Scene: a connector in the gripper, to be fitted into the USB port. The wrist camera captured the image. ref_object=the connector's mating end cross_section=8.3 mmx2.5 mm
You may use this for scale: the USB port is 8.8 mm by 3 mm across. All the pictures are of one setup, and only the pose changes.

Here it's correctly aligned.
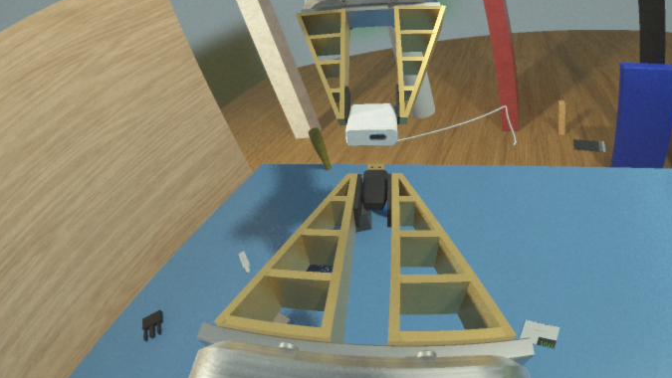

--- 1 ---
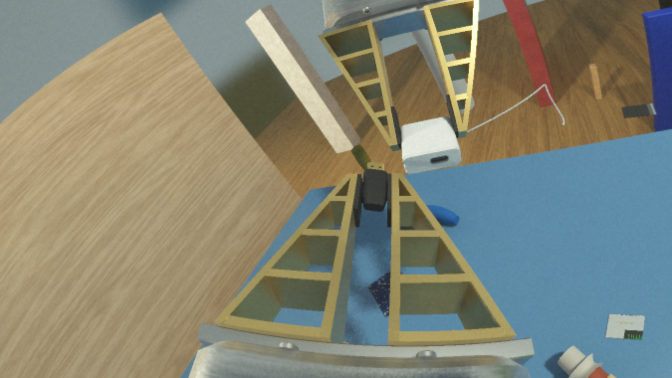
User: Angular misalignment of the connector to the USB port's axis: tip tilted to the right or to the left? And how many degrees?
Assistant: 0 deg
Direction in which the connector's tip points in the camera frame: [0.11, -0.65, 0.76]

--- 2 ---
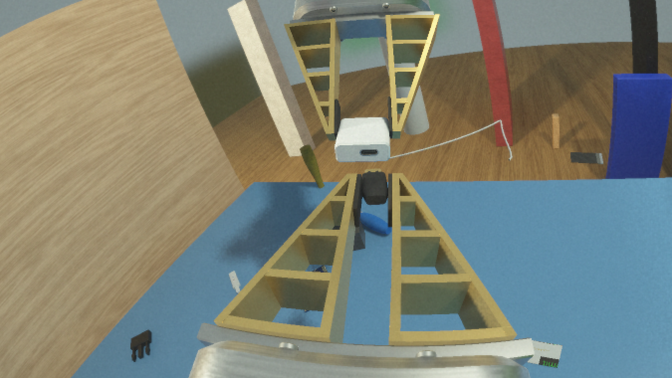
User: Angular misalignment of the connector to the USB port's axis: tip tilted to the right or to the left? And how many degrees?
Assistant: 3 deg left
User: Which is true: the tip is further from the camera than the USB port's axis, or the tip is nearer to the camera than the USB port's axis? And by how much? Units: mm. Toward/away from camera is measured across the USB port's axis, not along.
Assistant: 2.9 mm further
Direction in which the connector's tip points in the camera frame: [0.04, -0.42, 0.91]

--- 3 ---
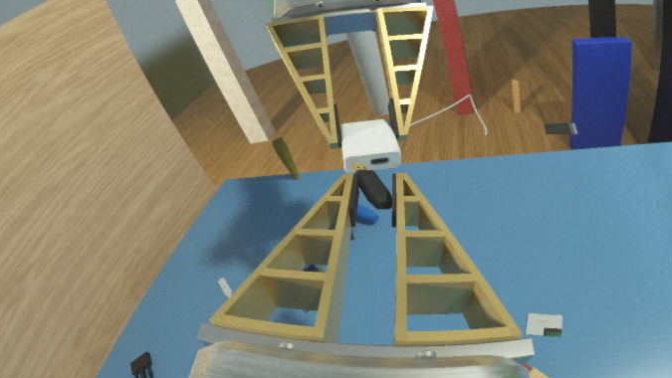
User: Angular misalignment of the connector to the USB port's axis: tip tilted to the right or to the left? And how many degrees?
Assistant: 18 deg left
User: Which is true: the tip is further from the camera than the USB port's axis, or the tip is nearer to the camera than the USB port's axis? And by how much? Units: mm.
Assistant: 2.8 mm nearer
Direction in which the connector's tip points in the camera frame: [-0.38, -0.61, 0.70]

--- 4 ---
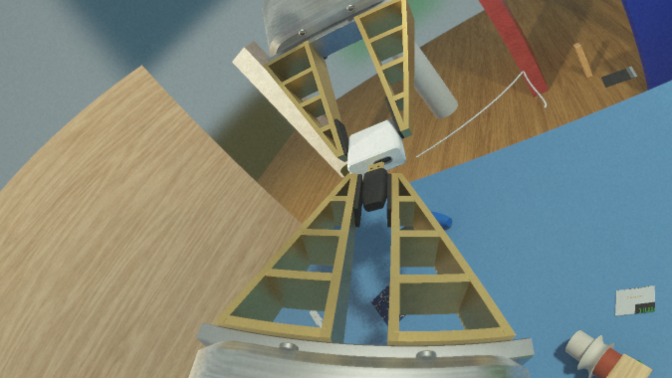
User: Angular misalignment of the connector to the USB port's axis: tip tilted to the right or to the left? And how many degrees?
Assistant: 4 deg right
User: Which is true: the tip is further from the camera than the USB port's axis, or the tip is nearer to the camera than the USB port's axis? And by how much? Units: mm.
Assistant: 0.7 mm further
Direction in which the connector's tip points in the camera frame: [0.12, -0.62, 0.78]

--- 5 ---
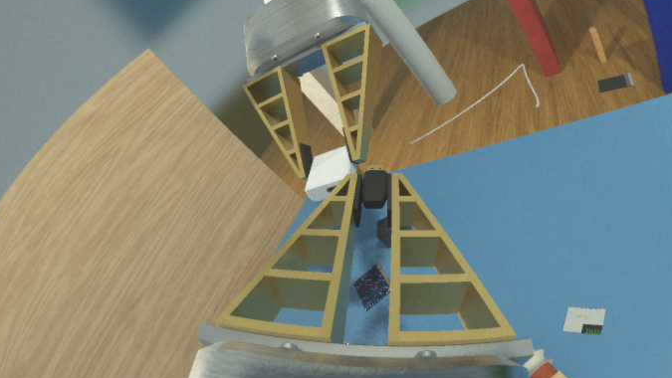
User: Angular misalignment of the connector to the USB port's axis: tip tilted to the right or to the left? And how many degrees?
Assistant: 2 deg right
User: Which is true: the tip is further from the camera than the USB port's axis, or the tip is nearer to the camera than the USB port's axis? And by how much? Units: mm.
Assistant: 27.3 mm nearer
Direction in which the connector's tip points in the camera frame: [0.13, -0.56, 0.82]

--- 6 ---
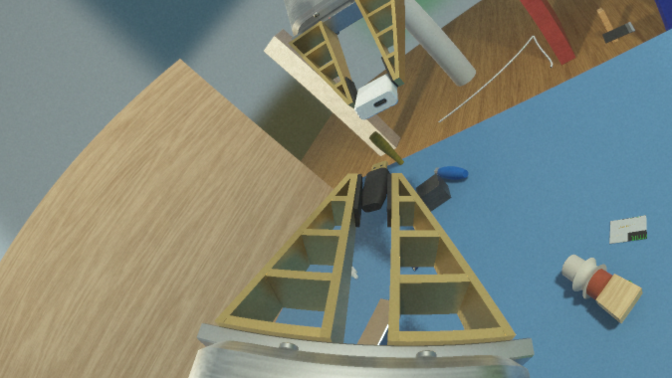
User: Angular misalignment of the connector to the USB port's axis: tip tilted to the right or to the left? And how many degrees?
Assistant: 6 deg right
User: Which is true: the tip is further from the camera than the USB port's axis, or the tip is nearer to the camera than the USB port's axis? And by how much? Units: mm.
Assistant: 1.9 mm further
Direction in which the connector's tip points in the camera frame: [0.21, -0.65, 0.73]
